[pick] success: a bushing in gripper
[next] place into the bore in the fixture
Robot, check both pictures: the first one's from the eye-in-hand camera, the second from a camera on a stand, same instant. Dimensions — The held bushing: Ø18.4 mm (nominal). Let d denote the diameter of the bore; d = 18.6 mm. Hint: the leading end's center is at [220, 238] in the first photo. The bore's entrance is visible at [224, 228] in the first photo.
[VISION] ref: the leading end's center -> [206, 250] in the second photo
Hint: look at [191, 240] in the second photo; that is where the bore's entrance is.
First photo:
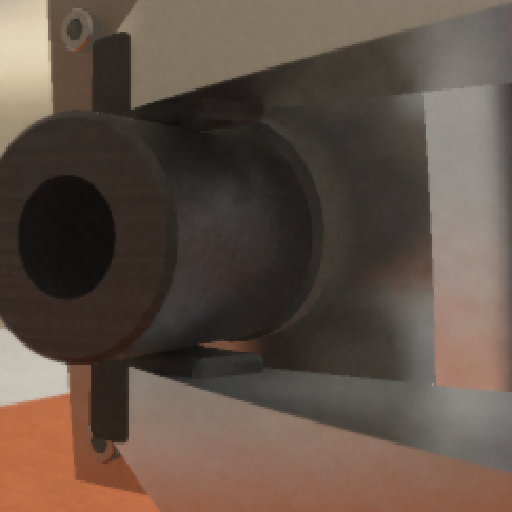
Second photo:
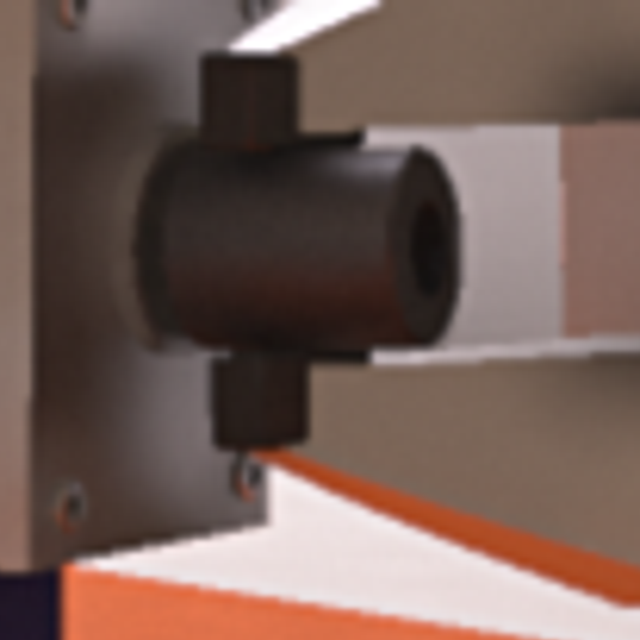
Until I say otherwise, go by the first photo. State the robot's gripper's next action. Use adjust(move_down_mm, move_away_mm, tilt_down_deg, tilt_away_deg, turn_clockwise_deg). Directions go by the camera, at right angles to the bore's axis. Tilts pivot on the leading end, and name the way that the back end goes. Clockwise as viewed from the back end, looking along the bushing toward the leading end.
adjust(-0.8, 0.4, 4, 7, 0)
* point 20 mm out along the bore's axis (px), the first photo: [72, 245]
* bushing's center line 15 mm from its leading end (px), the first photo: [125, 237]
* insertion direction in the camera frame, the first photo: [0.66, -0.03, 0.75]
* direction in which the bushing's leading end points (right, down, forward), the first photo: [0.57, 0.04, 0.82]
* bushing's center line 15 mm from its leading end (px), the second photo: [353, 249]
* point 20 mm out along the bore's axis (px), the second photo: [377, 256]
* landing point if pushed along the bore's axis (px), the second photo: [193, 249]
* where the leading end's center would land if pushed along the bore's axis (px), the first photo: [228, 237]
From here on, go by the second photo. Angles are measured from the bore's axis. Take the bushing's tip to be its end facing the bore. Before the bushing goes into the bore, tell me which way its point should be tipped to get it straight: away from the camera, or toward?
Away
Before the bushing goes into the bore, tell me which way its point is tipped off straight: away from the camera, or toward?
Toward
